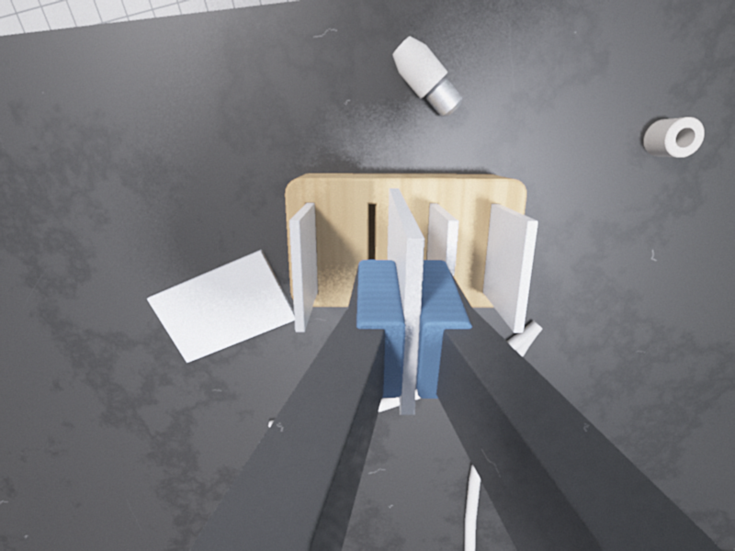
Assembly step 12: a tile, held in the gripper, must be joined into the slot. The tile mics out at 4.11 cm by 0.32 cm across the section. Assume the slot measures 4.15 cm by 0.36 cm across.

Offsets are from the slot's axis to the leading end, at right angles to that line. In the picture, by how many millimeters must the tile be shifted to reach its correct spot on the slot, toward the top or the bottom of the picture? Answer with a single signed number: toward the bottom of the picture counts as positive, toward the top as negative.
+9.9 mm

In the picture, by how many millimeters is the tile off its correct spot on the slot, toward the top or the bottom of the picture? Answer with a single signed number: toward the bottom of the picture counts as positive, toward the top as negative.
-9.9 mm

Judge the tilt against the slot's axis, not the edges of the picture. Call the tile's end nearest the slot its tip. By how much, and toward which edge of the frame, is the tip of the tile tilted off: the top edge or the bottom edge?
2° toward the top edge

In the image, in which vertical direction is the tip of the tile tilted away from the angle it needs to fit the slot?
Up

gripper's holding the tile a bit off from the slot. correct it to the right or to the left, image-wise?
to the left
